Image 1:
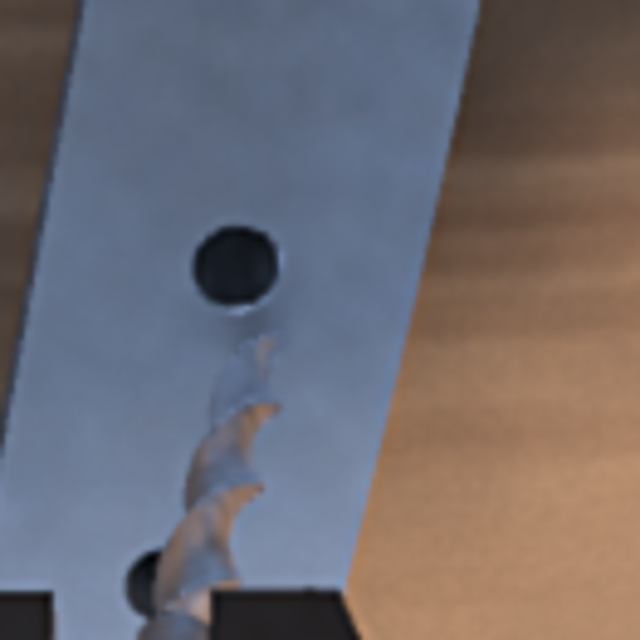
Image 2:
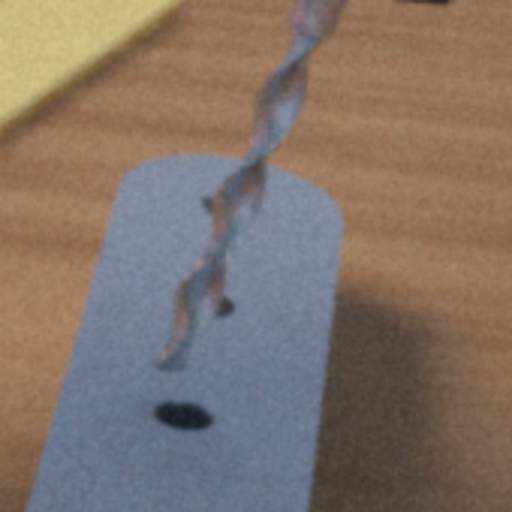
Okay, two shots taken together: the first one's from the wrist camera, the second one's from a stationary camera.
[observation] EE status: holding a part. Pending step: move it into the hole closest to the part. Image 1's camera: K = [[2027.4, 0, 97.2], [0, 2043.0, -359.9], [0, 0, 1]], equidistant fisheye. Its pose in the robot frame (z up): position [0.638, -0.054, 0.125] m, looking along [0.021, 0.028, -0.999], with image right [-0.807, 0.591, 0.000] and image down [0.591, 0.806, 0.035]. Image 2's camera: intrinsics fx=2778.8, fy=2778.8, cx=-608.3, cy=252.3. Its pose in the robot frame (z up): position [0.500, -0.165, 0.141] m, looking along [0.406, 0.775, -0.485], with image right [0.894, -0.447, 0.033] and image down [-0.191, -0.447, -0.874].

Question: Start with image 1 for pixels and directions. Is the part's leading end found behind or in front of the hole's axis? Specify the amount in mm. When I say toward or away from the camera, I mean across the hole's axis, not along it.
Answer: Behind, 4 mm
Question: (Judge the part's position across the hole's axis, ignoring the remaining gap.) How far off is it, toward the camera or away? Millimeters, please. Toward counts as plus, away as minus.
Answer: -4 mm
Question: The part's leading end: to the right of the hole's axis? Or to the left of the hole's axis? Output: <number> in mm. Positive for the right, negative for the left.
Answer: 0
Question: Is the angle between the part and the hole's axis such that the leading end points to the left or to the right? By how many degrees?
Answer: Right, 9.8 degrees
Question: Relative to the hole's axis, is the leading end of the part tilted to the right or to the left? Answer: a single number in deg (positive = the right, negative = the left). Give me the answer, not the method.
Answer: 9.8
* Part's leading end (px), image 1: (260, 350)
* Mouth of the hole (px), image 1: (236, 268)
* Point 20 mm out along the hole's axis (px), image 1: (264, 410)
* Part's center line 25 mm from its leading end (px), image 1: (203, 561)
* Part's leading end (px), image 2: (169, 366)
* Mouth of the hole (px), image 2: (183, 414)
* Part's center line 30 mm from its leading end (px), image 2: (296, 59)
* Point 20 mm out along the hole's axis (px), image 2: (225, 207)
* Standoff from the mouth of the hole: 2 mm
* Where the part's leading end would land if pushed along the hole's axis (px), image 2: (165, 388)
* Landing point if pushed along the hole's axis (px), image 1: (256, 335)
